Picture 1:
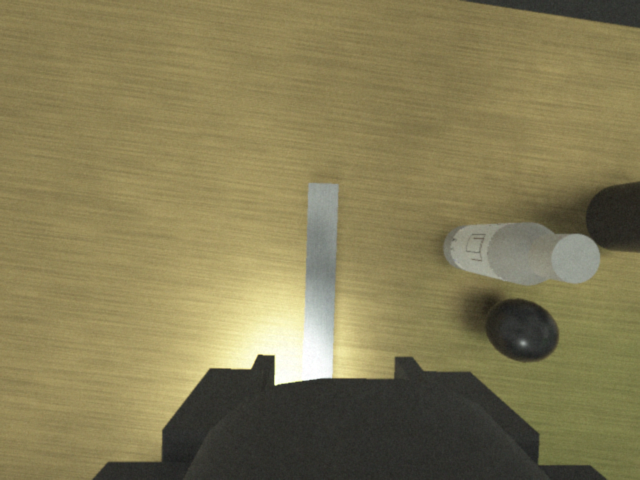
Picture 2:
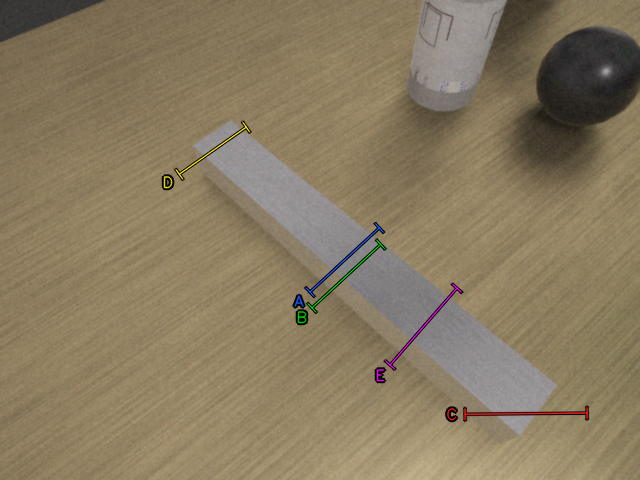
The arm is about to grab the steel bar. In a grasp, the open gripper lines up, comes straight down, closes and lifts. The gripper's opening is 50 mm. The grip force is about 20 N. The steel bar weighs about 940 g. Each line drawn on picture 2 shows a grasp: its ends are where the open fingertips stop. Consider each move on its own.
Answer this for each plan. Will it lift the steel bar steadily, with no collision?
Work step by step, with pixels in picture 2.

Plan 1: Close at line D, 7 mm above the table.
Open fingertips: (179, 174) and (246, 127)
Way in: clear.
The fingers overlap it by 15 mm from their tips.
Width at the pads: 26 mm
Once gripped, the pads press on it head-on.
Weight: about 940 g
Center of mass: (345, 258), 102 mm horizontally from the middle of where it's gripped
That's more twist than the pads can resist.
Answer: No

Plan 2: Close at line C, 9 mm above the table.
Open fingertips: (465, 414) and (587, 413)
Way in: a finger hits the steel bar at (468, 390).
Answer: No

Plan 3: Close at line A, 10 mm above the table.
Open fingertips: (309, 292) and (379, 227)
Way in: clear.
The fingers overlap it by 12 mm from their tips.
Width at the pads: 26 mm
Once gripped, the pads press on it head-on.
Weight: about 940 g
Center of mass: (345, 258), 0 mm horizontally from the middle of where it's gripped
The pads can hold that.
Answer: Yes

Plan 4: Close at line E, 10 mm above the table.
Open fingertips: (390, 364) and (456, 288)
Way in: clear.
The fingers overlap it by 12 mm from their tips.
Width at the pads: 26 mm
Once gripped, the pads press on it head-on.
Weight: about 940 g
Center of mass: (345, 258), 49 mm horizontally from the middle of where it's gripped
That's more twist than the pads can resist.
Answer: No
